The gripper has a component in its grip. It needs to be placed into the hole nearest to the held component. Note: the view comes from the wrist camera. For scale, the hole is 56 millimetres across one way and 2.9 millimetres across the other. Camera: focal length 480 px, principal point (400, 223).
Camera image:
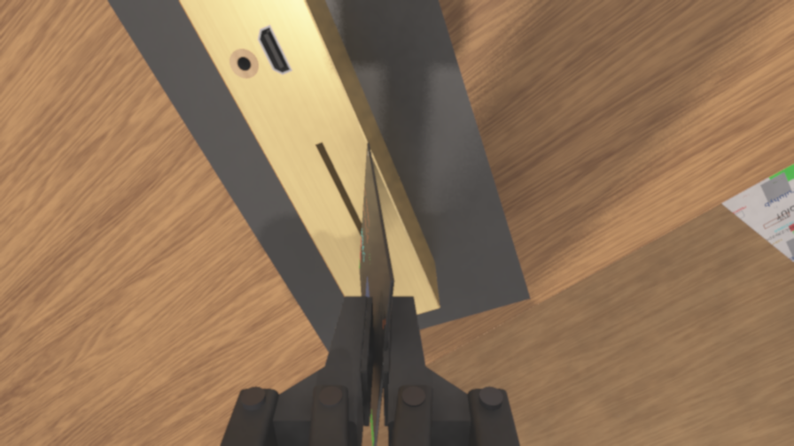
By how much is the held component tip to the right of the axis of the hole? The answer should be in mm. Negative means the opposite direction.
5.6
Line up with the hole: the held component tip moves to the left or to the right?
left
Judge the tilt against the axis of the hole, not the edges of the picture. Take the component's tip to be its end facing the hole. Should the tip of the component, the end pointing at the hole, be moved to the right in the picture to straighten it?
Yes
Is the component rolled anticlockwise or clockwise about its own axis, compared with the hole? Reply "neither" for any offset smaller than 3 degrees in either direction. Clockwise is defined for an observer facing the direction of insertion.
clockwise
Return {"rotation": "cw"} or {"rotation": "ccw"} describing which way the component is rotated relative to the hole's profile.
{"rotation": "cw"}
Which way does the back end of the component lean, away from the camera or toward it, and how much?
Toward the camera, 3 degrees.
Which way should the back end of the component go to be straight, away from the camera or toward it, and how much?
Away from the camera, 3 degrees.
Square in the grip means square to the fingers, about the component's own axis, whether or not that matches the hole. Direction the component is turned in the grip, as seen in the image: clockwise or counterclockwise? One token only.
clockwise
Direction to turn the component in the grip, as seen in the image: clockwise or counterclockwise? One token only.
counterclockwise
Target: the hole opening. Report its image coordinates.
(349, 206)
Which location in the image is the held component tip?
(363, 209)
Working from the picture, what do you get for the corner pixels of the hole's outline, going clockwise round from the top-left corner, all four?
(315, 144), (322, 141), (380, 260), (373, 262)
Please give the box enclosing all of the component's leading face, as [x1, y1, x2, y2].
[359, 146, 369, 264]
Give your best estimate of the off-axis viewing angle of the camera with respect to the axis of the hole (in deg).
29 degrees
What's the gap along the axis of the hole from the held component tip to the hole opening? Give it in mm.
2.0 mm
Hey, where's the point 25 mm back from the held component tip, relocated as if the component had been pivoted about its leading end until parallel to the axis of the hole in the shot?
(359, 244)
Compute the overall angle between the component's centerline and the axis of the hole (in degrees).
7 degrees
